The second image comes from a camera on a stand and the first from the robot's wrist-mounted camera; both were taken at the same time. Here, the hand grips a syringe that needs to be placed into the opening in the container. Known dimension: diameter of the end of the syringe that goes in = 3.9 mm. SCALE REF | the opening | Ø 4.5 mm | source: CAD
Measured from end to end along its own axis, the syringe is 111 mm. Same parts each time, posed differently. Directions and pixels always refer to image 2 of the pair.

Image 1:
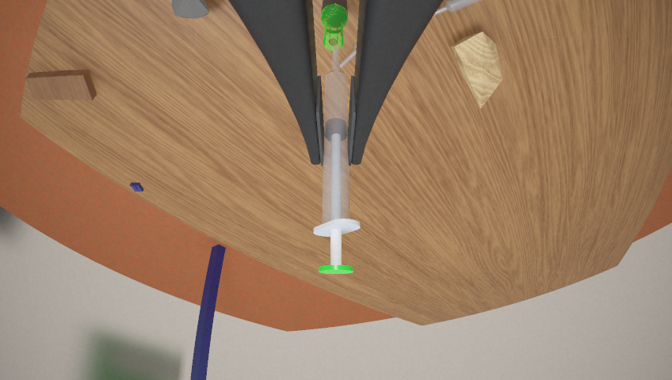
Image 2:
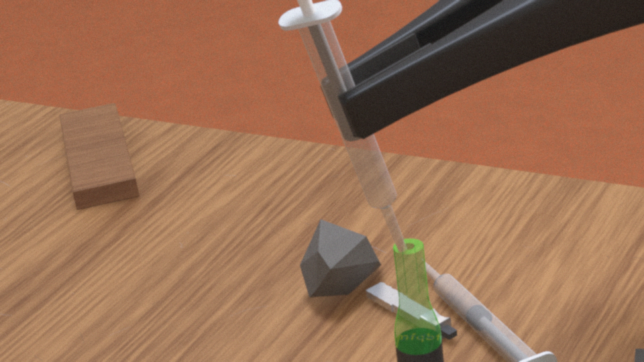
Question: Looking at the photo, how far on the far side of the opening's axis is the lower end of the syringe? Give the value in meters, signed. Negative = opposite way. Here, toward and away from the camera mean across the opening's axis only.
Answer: -0.002
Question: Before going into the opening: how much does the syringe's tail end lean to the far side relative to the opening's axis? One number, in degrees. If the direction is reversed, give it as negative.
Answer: -6
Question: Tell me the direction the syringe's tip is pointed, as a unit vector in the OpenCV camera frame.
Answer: [0.33, 0.78, 0.53]

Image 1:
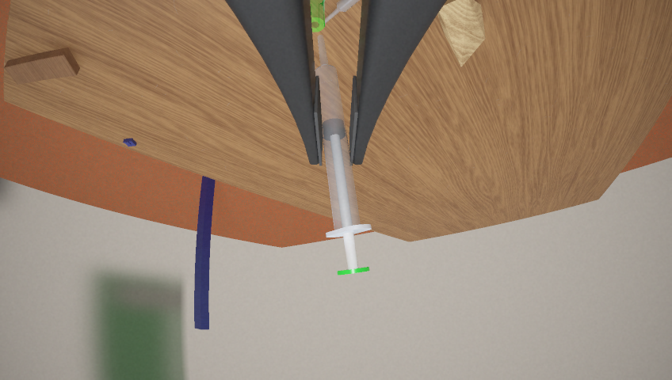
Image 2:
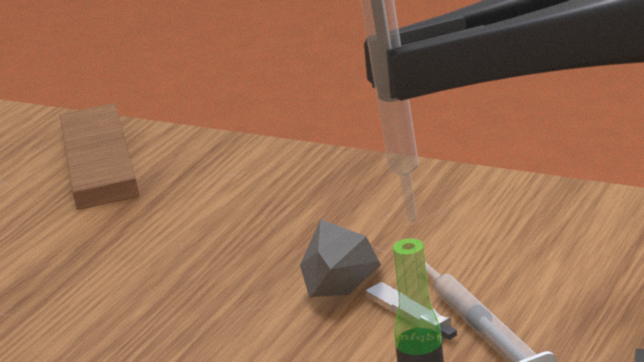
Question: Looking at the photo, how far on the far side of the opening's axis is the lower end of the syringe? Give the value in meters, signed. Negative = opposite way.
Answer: -0.002
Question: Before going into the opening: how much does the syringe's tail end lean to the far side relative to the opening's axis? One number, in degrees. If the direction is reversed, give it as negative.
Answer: -7
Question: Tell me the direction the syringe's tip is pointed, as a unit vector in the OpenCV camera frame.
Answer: [0.16, 0.82, 0.55]

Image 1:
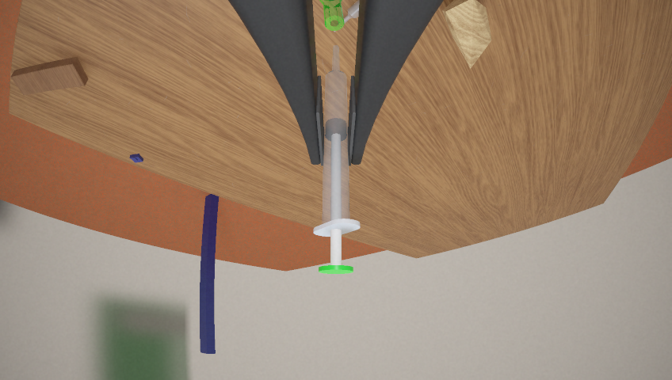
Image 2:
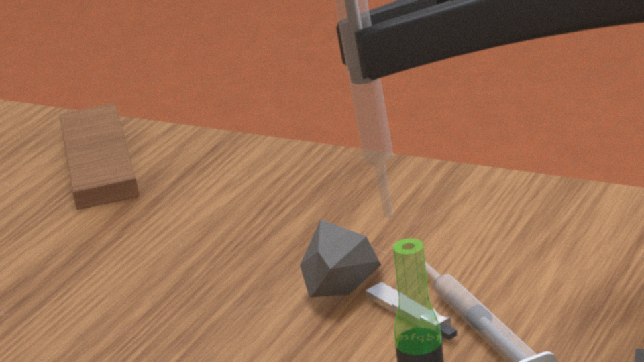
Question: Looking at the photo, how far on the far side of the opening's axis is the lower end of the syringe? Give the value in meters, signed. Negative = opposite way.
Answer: -0.002
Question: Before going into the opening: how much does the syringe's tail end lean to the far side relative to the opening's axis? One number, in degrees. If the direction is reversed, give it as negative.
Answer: +3
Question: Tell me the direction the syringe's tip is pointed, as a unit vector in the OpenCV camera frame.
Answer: [0.17, 0.90, 0.41]

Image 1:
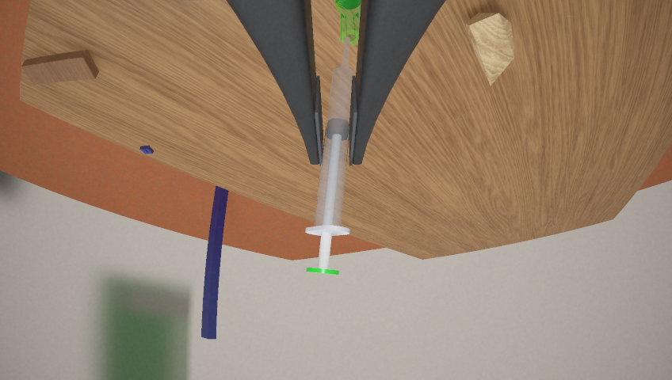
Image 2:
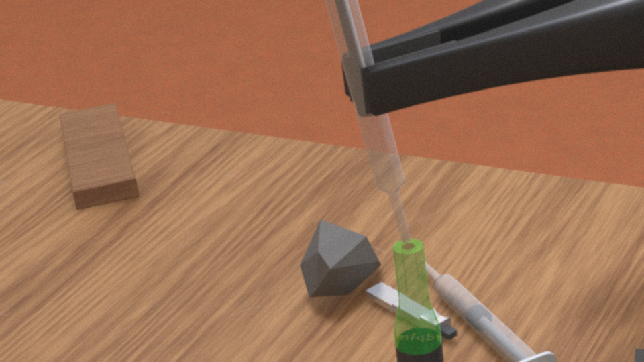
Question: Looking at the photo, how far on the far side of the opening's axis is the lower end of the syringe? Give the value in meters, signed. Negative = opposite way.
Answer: +0.002
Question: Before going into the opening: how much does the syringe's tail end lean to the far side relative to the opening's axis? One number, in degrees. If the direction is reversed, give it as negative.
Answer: +2
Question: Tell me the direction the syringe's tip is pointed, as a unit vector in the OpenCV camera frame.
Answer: [0.26, 0.88, 0.41]

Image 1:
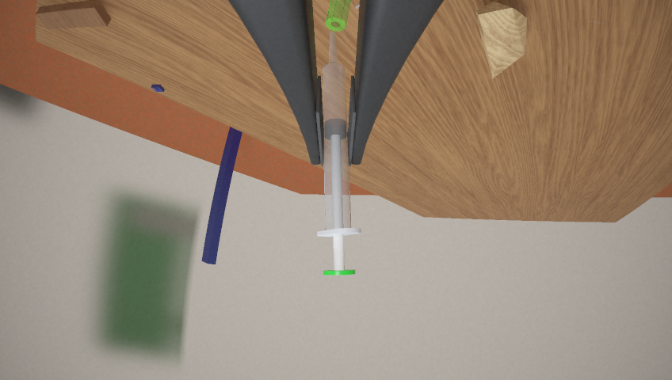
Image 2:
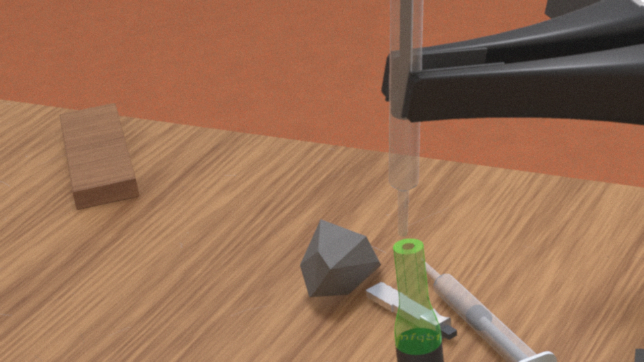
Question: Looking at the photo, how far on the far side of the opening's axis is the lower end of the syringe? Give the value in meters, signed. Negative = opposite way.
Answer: 0.000
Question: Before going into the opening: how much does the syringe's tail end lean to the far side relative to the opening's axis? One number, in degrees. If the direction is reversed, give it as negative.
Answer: -9
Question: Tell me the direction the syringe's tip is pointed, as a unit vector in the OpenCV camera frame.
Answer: [0.02, 0.81, 0.59]
